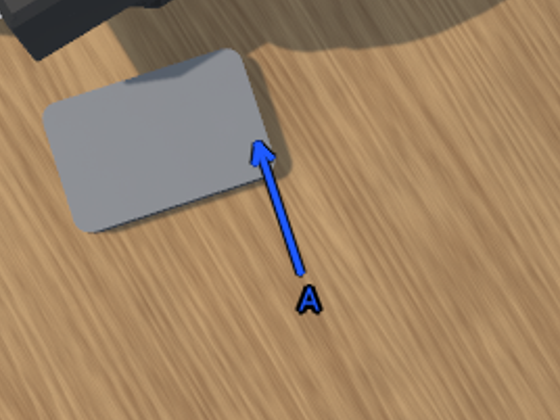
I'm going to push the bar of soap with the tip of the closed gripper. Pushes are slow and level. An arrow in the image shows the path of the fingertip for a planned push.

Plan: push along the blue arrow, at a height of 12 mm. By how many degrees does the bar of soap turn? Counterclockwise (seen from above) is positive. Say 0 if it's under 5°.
16
